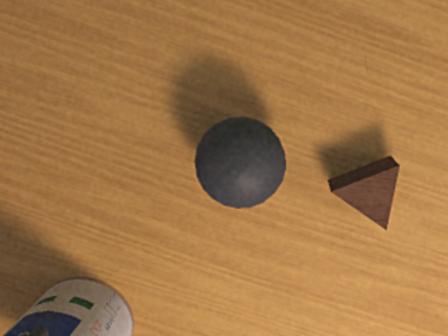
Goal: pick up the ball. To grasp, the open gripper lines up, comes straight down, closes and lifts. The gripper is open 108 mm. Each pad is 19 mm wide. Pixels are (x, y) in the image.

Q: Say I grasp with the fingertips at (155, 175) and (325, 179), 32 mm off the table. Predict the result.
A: It's held firmly, and lifts cleanly.
